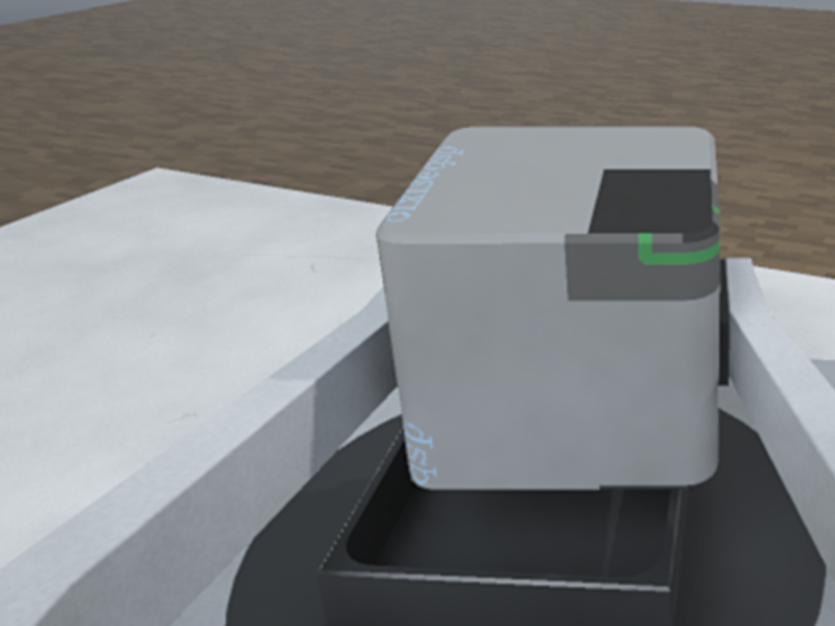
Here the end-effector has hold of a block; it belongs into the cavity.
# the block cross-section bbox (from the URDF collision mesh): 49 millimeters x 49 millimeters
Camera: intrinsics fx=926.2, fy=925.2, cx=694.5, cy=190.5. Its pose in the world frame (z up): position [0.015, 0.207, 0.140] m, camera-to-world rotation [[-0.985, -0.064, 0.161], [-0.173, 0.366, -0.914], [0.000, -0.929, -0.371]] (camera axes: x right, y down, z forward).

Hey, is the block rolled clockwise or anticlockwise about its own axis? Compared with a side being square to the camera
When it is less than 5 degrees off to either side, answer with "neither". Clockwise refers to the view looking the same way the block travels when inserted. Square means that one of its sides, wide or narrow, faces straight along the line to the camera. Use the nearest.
Clockwise
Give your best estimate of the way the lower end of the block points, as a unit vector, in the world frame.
[0.00, -0.01, -1.00]
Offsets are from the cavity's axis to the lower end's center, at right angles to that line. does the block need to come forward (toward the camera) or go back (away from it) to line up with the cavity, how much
forward, 4.9 mm
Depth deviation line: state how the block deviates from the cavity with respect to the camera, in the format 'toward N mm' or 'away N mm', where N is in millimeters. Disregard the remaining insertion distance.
away 4.9 mm
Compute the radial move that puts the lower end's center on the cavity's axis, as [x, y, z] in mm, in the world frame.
[6.8, 7.8, 0.0]
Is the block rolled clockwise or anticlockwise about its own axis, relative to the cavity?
Anticlockwise
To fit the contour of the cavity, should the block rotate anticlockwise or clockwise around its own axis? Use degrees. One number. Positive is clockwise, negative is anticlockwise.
4
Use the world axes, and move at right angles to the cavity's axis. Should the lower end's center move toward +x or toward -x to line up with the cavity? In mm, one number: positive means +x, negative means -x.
6.8
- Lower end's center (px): (578, 401)
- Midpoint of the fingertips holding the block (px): (580, 289)
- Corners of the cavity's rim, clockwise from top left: (437, 380), (684, 389), (659, 579), (332, 563)
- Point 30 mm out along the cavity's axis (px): (519, 315)
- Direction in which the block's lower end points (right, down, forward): [0.00, 0.93, 0.38]
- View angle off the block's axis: 55 degrees
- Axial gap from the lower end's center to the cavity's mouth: 8.9 mm
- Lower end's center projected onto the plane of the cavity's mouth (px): (581, 442)
